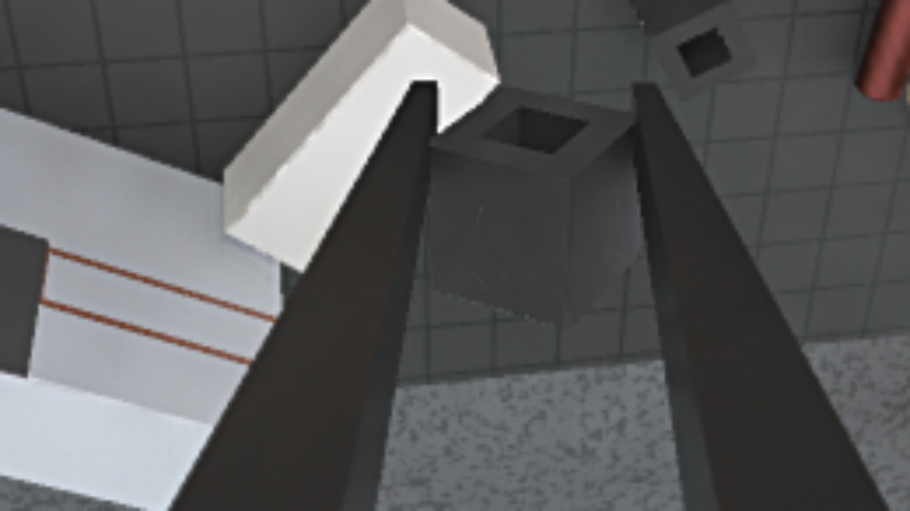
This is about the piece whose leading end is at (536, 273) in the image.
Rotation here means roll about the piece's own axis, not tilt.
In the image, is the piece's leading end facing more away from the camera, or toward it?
away

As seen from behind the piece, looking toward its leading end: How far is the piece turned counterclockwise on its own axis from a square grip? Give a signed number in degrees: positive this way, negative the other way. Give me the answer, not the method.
-29

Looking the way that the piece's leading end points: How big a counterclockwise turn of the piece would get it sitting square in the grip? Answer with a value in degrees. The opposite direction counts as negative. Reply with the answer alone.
29

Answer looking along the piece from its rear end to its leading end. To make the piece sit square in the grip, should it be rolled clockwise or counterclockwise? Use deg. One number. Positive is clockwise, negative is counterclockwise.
-29
